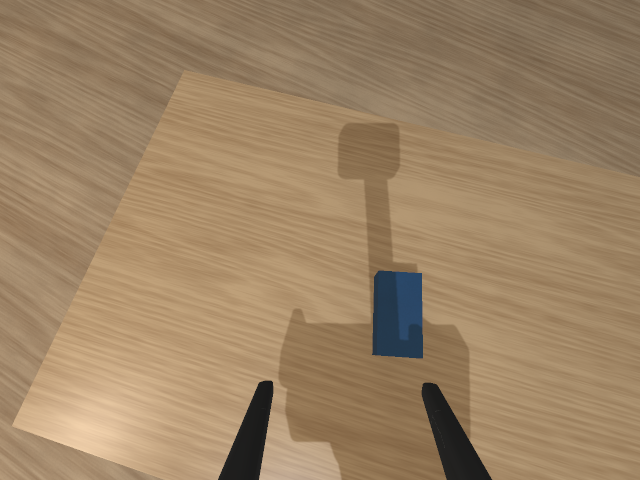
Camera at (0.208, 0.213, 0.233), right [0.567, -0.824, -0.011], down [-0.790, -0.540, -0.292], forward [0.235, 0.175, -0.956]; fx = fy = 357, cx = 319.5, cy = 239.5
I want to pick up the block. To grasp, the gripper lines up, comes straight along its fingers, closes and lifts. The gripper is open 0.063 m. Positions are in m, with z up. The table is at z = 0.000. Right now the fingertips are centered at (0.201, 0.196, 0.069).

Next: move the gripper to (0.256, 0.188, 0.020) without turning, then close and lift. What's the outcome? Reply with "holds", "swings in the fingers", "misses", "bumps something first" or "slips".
holds

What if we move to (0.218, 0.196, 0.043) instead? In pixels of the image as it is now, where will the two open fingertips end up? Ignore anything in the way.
(301, 350) and (425, 352)

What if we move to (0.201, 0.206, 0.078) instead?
(250, 374) and (405, 375)

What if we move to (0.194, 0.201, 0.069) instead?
(254, 394) and (403, 396)
